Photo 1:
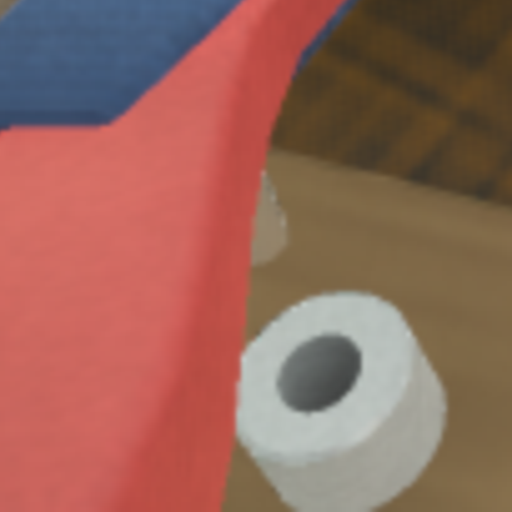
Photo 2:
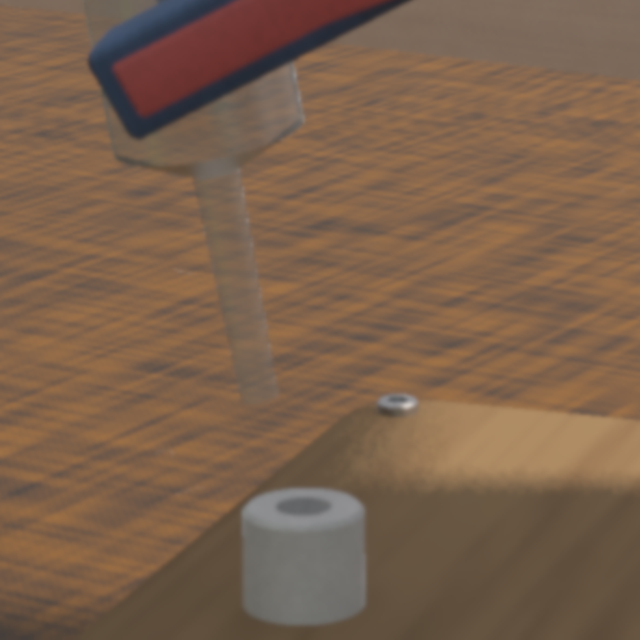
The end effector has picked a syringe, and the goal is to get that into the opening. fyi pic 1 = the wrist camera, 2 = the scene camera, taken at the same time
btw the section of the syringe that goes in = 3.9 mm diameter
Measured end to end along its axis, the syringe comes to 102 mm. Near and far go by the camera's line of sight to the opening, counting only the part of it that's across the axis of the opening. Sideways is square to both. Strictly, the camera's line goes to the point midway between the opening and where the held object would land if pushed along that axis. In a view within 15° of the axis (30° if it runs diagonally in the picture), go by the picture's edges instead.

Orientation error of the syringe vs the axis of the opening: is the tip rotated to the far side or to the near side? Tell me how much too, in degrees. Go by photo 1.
near side, 9°
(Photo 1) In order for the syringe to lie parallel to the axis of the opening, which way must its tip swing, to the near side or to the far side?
far side
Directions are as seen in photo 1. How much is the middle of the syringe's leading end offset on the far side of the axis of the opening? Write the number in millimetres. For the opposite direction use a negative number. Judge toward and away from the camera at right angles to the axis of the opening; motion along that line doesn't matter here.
+4
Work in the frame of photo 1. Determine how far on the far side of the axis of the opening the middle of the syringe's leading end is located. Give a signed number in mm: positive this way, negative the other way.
+4
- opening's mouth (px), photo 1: (319,372)
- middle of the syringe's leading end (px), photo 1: (260,241)
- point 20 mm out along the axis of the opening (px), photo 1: (220,218)
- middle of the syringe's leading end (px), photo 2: (259,397)
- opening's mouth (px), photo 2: (303,506)
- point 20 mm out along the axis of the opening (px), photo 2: (301,277)
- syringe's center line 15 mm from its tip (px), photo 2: (226,227)
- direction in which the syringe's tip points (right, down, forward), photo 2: [0.16, 0.96, 0.24]
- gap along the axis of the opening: 10 mm
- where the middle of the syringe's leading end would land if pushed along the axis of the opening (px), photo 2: (261,512)
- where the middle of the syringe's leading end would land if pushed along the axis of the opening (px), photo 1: (307,317)
